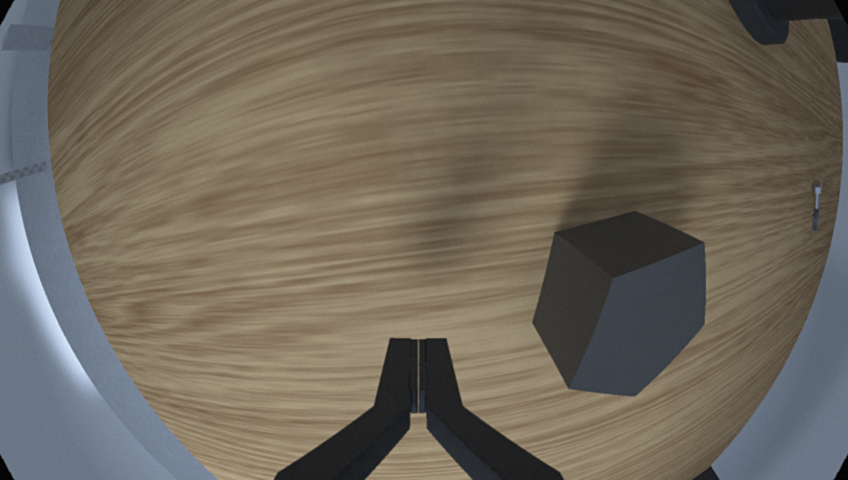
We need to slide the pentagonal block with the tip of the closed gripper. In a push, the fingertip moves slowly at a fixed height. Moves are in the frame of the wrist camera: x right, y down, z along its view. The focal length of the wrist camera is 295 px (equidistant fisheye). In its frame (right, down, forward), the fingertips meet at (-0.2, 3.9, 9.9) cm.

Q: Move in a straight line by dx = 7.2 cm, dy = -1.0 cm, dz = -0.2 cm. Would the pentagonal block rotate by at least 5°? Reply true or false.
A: false

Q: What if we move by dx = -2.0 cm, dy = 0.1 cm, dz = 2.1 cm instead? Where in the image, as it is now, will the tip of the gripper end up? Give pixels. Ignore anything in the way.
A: (371, 334)

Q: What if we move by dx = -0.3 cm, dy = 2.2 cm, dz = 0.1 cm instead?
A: (409, 400)

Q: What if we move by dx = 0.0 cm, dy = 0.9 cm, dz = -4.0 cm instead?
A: (415, 441)
